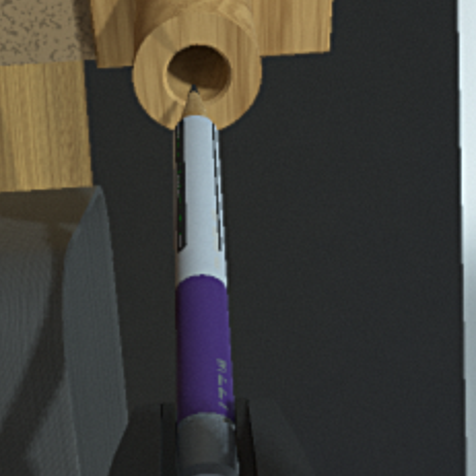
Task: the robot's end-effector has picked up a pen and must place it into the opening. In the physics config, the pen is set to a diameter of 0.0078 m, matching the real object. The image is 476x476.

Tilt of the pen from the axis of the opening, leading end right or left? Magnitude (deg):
Right, 1 degree

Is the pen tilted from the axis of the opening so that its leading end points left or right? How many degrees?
Right, 1 degree

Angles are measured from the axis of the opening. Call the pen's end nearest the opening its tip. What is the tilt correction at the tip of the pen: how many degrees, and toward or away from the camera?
6° away from the camera

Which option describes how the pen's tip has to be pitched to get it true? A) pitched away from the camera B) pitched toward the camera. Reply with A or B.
A

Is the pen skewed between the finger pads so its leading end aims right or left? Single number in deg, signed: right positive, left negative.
1

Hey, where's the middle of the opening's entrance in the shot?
x=197, y=76

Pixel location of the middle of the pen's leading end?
x=193, y=85

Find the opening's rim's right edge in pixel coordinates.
x=228, y=73

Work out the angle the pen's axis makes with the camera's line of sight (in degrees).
34 degrees

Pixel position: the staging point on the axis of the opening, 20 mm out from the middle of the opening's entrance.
x=201, y=132

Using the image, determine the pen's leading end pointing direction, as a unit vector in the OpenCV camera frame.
[-0.01, -0.80, 0.60]

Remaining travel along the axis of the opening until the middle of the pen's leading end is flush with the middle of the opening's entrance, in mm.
3.6 mm

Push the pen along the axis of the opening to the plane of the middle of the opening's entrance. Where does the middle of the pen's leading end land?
x=192, y=76
